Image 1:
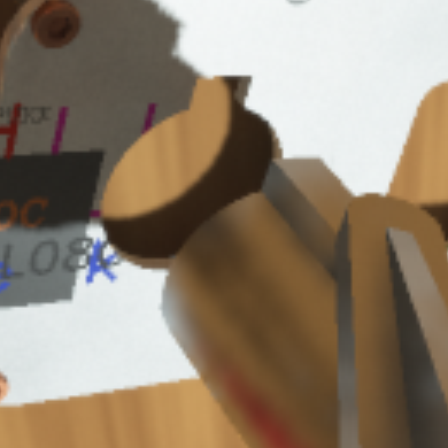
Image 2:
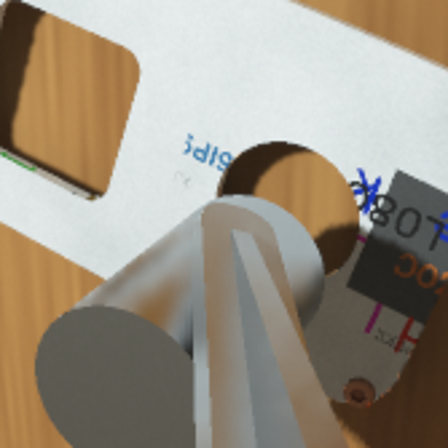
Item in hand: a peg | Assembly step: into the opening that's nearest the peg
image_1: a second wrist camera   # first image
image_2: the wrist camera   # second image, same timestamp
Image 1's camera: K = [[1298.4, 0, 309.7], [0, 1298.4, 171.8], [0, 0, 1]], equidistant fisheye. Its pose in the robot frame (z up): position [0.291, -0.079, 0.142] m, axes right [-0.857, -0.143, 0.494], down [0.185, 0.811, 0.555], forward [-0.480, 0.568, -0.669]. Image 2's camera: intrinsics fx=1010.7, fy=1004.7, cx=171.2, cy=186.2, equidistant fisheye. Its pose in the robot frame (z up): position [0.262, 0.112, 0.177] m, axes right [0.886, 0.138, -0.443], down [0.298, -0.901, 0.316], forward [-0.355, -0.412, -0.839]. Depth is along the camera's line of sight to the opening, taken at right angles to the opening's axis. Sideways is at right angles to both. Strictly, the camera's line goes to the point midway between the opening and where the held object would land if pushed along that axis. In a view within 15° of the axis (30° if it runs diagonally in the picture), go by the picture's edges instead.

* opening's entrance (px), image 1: (194, 190)
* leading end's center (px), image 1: (255, 272)
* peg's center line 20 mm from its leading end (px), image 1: (332, 371)
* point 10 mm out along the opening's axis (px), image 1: (225, 230)
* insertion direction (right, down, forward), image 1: [-0.49, -0.56, 0.67]
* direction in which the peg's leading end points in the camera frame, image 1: [-0.50, -0.56, 0.67]
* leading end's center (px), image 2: (248, 270)
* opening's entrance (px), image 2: (285, 215)
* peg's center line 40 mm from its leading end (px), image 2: (138, 379)
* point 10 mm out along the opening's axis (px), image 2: (266, 234)
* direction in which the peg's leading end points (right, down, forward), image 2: [0.44, -0.31, 0.84]
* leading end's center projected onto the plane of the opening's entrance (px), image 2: (291, 226)
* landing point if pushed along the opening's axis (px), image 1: (185, 181)
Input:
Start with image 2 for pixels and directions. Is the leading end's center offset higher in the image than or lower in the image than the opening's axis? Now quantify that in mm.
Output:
lower, 2.2 mm
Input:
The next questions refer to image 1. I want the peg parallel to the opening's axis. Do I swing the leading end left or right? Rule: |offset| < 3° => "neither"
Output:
neither
